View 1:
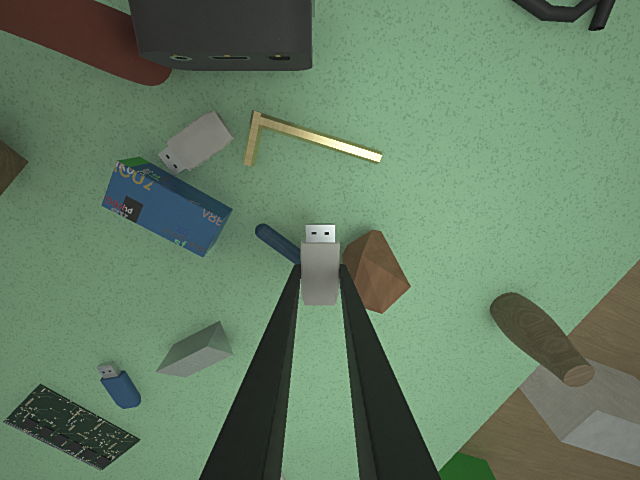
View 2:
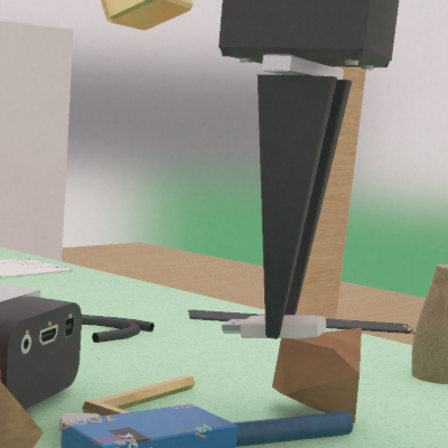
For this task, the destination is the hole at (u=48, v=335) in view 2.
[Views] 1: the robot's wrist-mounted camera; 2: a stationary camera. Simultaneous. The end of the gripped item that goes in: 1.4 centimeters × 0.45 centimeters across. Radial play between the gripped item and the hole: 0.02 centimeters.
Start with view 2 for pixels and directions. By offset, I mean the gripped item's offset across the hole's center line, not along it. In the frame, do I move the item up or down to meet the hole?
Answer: down
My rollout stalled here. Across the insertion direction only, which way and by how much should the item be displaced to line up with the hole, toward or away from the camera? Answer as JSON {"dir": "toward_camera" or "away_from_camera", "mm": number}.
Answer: {"dir": "toward_camera", "mm": 34.2}
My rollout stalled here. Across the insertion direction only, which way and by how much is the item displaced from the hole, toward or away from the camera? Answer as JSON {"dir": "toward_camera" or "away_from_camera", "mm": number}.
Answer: {"dir": "away_from_camera", "mm": 34.2}
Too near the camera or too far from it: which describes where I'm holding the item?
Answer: Too far from it.
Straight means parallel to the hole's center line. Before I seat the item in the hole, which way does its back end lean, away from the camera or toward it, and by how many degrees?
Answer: Toward the camera, by 3 degrees.
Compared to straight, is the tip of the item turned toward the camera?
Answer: No
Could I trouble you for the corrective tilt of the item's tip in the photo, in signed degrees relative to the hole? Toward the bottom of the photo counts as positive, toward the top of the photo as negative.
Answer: -8°
